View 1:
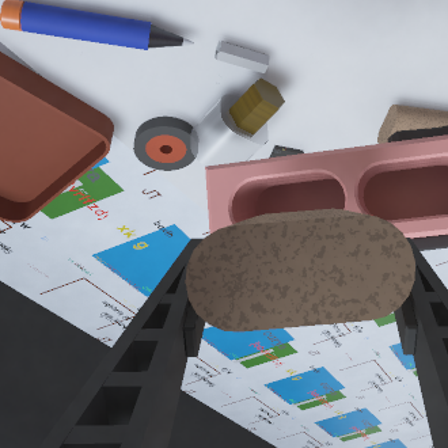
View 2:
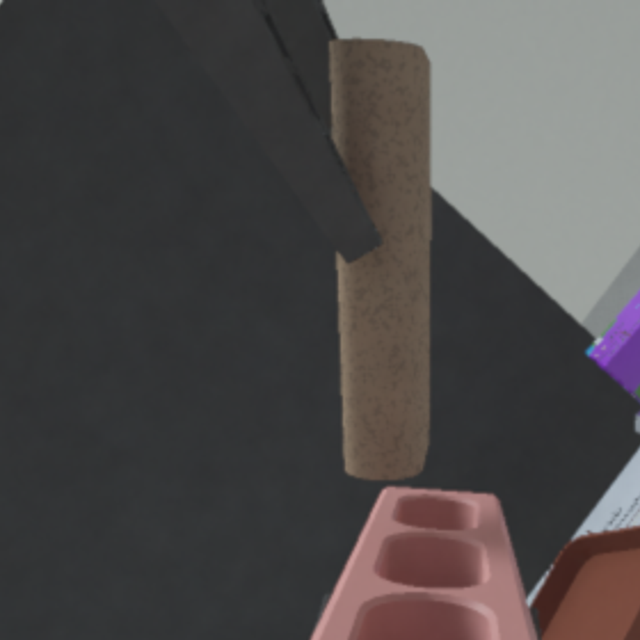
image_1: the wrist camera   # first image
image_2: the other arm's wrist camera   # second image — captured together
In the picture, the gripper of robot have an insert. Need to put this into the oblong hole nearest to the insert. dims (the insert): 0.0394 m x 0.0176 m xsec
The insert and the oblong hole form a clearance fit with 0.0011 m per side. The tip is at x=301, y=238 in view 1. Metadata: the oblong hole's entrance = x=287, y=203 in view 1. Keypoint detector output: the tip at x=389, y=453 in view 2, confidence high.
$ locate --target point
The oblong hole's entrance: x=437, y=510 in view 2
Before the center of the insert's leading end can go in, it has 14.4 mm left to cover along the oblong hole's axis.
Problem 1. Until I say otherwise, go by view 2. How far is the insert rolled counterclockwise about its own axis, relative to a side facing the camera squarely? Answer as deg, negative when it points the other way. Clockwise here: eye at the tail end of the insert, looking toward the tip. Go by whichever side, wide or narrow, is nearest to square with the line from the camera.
-7
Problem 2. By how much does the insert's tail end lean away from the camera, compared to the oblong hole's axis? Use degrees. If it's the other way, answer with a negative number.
-10
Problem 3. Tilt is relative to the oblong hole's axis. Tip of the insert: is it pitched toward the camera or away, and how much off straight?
Away, 10°
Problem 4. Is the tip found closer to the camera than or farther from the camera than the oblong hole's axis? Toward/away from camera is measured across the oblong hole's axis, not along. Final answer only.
closer
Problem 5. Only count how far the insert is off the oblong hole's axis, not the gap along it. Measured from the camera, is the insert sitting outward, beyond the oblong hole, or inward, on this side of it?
Inward
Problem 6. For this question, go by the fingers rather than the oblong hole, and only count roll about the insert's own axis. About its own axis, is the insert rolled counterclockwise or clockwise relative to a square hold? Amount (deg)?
4° counterclockwise
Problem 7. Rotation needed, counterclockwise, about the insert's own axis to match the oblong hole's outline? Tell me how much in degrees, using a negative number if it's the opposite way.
2
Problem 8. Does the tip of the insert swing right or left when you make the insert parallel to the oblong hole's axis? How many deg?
3° left
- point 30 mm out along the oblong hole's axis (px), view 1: x=267, y=200
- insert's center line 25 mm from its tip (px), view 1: x=301, y=245
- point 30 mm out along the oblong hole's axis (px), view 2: x=446, y=390
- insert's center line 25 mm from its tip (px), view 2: x=387, y=348
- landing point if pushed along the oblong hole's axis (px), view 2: x=386, y=511
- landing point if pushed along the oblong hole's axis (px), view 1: x=308, y=237
